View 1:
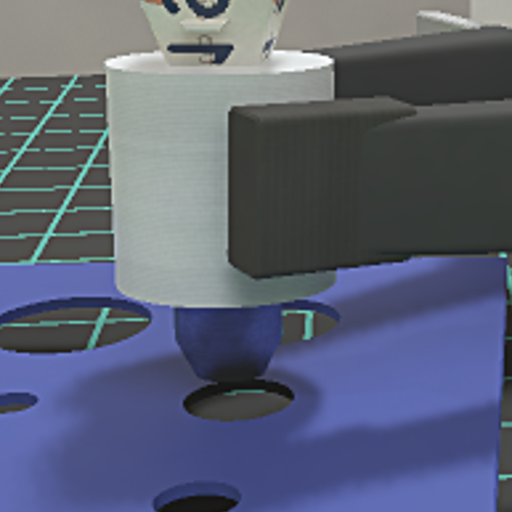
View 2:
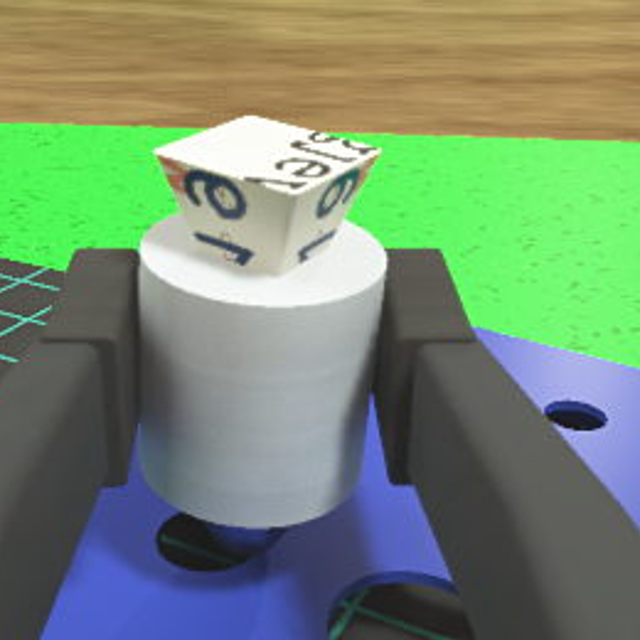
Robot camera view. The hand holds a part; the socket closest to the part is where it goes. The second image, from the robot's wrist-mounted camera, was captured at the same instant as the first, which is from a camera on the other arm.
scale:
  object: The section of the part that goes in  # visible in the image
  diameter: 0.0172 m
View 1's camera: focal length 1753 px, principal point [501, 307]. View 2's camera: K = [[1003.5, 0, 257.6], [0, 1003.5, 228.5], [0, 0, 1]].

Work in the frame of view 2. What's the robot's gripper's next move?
Swing the part's top 3.1° to the left and 4.3° away from the viewer, pivoting on its tip. Shift the part 5.9 mm to the left and 1.8 mm away from the viewer. Then push it straight in.
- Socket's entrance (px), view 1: [238, 399]
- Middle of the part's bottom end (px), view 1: [230, 372]
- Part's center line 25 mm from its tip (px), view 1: [225, 220]
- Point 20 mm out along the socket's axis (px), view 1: [229, 280]
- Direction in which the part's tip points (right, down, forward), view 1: [-0.01, 0.97, 0.25]
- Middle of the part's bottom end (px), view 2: [245, 531]
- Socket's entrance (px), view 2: [209, 537]
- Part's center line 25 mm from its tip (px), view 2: [254, 399]
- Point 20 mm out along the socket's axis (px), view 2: [207, 429]
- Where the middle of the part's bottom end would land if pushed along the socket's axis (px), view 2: [245, 543]
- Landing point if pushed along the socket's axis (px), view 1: [231, 385]
